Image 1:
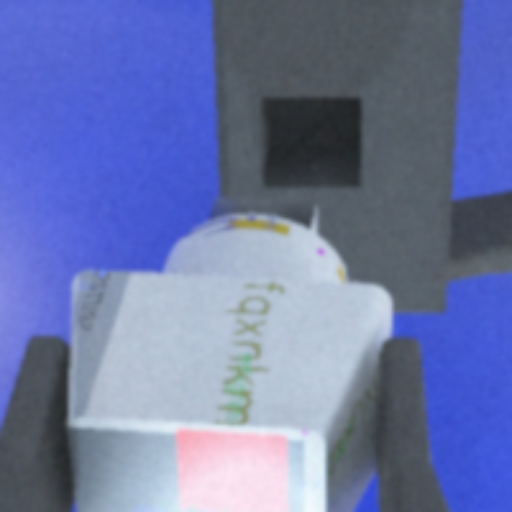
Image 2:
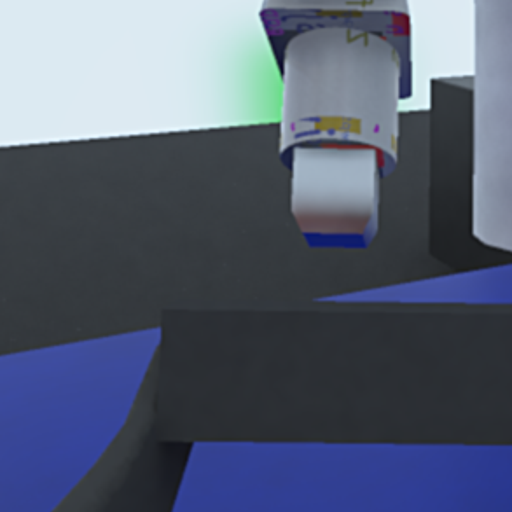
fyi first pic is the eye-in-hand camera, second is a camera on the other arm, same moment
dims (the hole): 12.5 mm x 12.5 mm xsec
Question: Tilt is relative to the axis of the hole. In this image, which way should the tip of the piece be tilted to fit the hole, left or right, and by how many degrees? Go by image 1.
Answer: Left, 5.1 degrees

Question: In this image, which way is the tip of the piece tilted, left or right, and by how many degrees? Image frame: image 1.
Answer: Right, 5.1 degrees

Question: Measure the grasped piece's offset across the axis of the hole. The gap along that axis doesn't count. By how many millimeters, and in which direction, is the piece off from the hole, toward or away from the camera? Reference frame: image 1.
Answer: 7 mm away from the camera

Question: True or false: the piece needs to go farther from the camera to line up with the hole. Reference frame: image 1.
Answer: False

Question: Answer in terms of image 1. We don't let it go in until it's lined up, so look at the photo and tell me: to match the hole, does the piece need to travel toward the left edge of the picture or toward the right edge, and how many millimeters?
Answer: Toward the right edge, 4 mm
